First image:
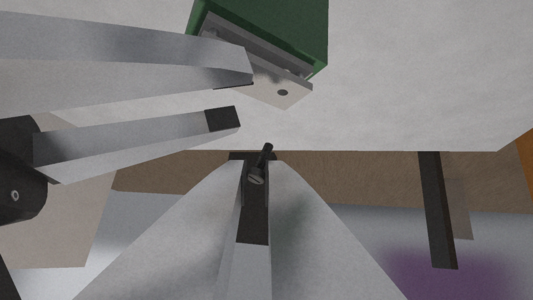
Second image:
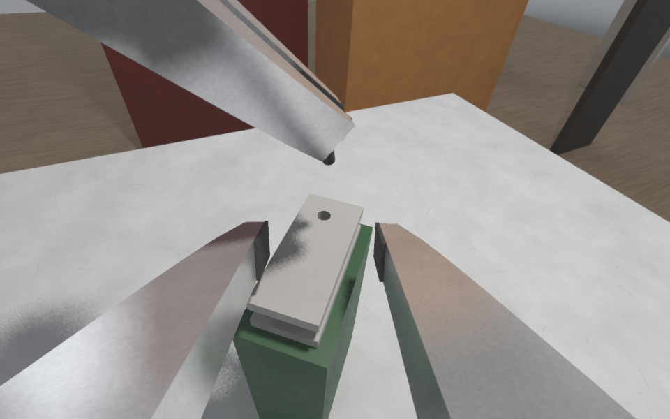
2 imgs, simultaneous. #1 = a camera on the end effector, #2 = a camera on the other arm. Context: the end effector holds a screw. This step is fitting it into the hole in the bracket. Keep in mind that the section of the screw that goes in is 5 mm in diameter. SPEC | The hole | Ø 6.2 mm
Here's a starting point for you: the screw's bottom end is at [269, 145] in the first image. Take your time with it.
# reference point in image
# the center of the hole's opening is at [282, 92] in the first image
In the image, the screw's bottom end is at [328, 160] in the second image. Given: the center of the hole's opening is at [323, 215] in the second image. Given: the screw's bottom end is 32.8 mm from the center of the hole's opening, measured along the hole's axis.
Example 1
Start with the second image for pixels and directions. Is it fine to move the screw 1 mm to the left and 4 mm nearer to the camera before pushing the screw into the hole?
No. That move goes the wrong way. Tilt the screw's rear end 8° to the right and 17° further from the camera, pivoting on its leading end. Move the screw 1 mm to the left and 4 mm further from the camera. Then push it straight in.
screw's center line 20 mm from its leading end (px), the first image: [255, 177]
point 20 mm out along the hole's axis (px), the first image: [279, 124]
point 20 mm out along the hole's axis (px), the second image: [325, 180]
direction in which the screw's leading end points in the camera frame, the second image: [0.08, 0.51, 0.86]
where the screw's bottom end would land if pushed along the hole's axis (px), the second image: [325, 222]
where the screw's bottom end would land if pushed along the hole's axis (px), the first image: [274, 91]
